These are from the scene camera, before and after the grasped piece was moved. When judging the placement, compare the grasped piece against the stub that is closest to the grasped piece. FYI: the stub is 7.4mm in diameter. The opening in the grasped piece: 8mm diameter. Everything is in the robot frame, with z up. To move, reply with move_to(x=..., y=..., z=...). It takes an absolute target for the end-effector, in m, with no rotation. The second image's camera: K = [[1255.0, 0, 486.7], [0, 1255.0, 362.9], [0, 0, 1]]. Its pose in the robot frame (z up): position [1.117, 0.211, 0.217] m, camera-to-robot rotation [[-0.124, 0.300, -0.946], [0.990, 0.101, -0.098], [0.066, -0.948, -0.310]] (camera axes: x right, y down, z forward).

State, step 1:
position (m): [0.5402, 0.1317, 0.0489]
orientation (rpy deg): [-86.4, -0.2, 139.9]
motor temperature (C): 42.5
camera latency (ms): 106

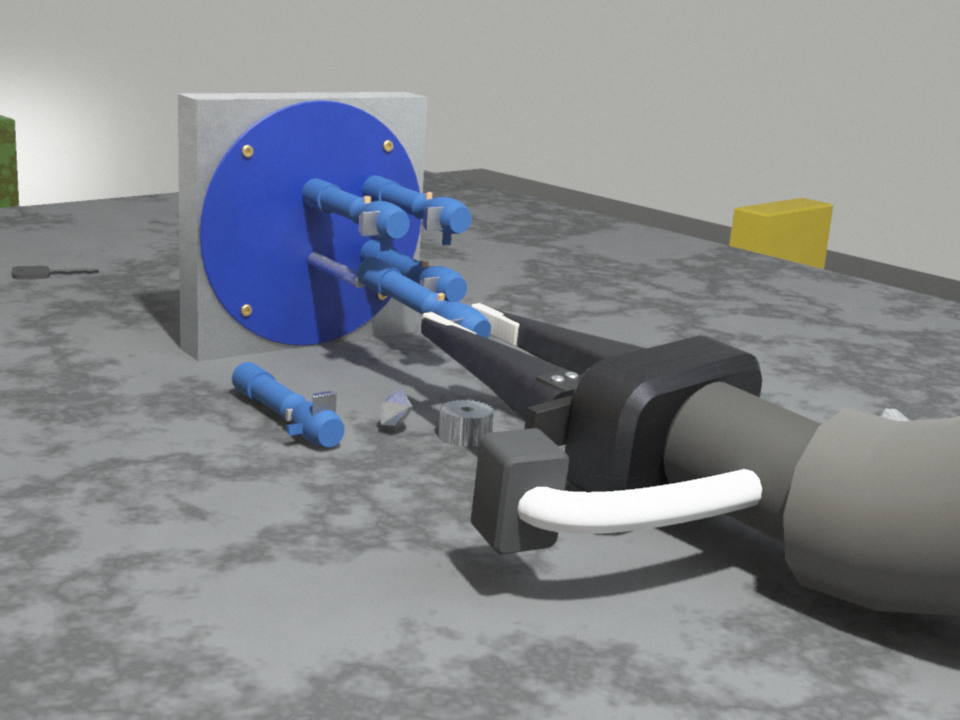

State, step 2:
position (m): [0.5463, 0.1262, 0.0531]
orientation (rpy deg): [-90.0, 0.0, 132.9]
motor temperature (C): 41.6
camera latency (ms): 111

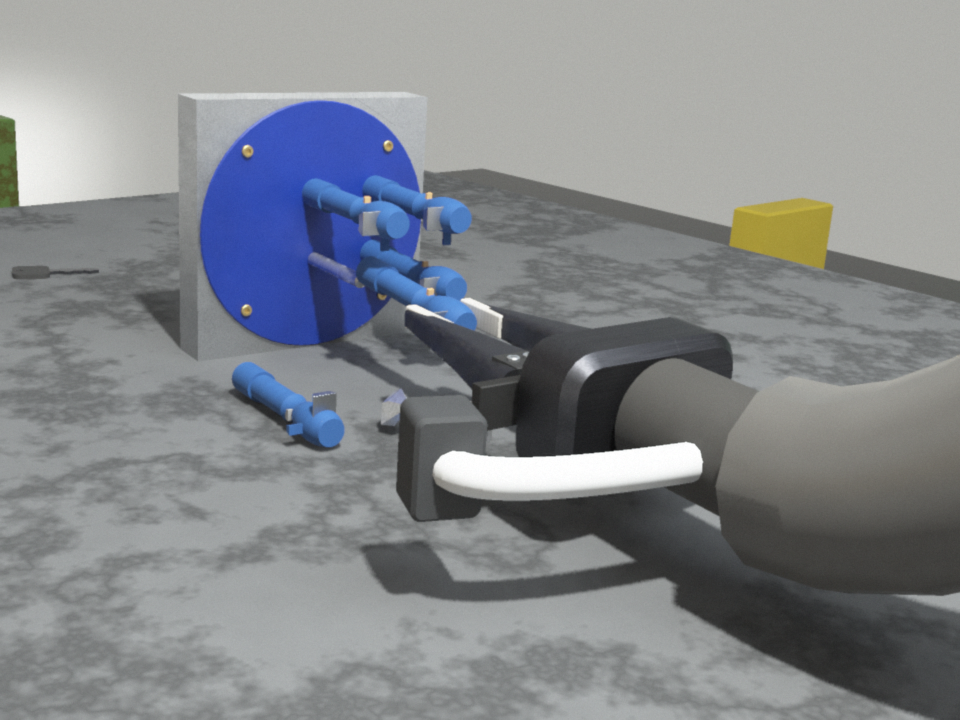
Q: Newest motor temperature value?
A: 41.6 C
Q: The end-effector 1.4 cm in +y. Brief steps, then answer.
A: Now at [0.5463, 0.1262, 0.0531]
Move by [0.0000, 0.0140, 0.0000]
x: 0.5463 + 0.0000 = 0.5463
y: 0.1262 + 0.0140 = 0.1402
z: 0.0531 + 0.0000 = 0.0531
=> move_to(x=0.5463, y=0.1402, z=0.0531)
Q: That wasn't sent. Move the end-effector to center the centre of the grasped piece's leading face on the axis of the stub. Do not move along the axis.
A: move_to(x=0.5480, y=0.1244, z=0.0468)
